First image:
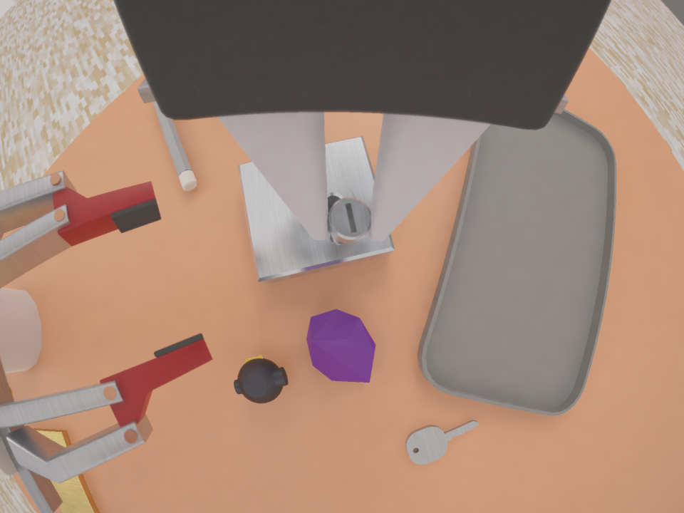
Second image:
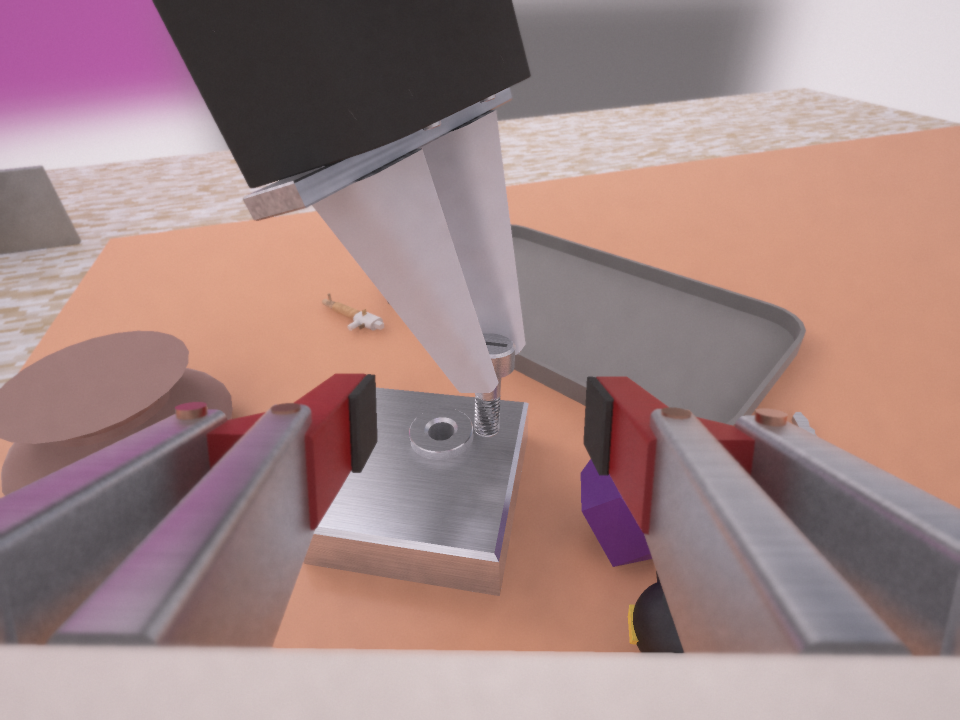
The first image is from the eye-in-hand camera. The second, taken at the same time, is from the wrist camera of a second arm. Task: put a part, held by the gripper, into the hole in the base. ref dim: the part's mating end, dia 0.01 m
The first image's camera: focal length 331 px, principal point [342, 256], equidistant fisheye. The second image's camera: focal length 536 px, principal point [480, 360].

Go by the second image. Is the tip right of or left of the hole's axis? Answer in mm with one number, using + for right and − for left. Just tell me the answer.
18

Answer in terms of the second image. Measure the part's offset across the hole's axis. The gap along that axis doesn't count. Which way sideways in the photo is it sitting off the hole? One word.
right

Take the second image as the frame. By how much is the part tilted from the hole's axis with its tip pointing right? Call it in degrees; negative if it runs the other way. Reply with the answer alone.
-4

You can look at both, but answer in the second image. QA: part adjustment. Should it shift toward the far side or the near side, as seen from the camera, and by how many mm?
Far side, 7 mm

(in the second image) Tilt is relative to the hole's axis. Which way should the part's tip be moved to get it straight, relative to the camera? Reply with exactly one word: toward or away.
away

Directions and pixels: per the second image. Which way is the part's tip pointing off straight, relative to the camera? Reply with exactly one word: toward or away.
toward
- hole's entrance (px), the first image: [333, 203]
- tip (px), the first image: [338, 236]
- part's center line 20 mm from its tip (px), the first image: [344, 227]
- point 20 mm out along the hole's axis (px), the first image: [332, 192]
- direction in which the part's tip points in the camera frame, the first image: [-0.15, 0.15, 0.98]
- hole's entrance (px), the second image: [440, 428]
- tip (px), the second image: [486, 430]
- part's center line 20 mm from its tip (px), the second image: [488, 387]
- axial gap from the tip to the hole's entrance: 4 mm
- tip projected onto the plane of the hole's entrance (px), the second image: [487, 436]
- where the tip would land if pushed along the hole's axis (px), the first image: [338, 237]

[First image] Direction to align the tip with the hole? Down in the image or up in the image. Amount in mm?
19 mm up

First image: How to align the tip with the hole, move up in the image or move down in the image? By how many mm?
19 mm up
